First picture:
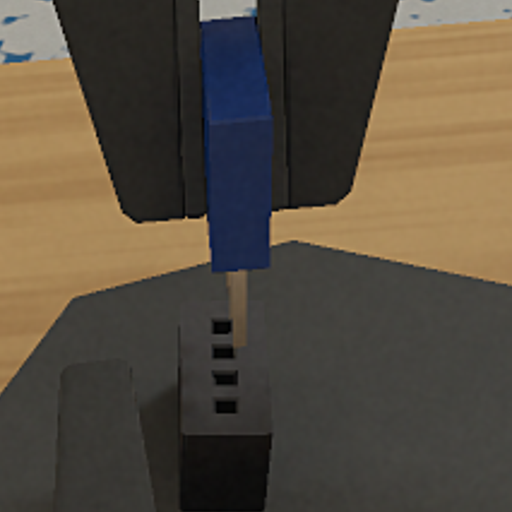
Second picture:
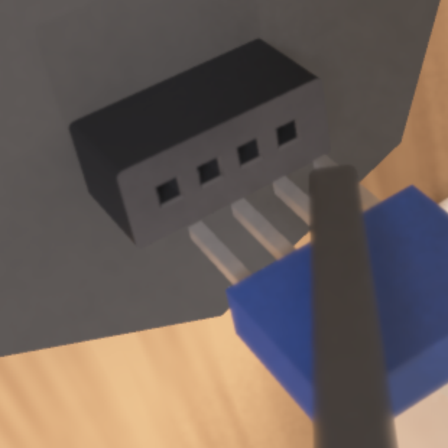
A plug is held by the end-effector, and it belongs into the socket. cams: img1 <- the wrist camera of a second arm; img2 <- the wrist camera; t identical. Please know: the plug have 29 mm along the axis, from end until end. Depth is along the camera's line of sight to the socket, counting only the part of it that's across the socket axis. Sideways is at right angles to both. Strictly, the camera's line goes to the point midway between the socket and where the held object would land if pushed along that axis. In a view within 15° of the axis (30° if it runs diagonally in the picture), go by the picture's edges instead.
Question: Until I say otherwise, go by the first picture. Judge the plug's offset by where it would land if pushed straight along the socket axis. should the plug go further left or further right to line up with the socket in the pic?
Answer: further left
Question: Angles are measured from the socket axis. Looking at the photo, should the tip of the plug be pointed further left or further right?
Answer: It should be pointed further left.
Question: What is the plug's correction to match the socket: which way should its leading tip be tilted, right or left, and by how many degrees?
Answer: Left, 3 degrees
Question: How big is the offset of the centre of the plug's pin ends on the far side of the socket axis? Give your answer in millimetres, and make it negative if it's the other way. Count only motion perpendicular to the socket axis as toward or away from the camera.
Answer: 1.3
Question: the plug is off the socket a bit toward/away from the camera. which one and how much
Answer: away, 1.3 mm
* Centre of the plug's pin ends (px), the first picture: [234, 302]
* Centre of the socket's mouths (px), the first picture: [224, 364]
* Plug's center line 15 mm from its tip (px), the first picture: [234, 186]
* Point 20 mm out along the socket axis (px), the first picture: [233, 217]
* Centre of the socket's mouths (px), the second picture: [230, 162]
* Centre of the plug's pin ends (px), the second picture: [259, 195]
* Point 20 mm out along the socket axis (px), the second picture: [337, 255]
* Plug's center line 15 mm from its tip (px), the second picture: [345, 277]
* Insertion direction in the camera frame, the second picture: [-0.52, -0.48, 0.71]
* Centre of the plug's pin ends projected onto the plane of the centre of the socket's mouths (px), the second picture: [219, 161]
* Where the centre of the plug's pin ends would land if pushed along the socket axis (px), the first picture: [231, 358]
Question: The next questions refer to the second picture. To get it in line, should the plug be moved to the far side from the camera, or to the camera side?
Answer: To the far side from the camera, 1.3 mm.
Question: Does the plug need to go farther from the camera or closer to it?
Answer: Farther from the camera, by 1.3 mm.
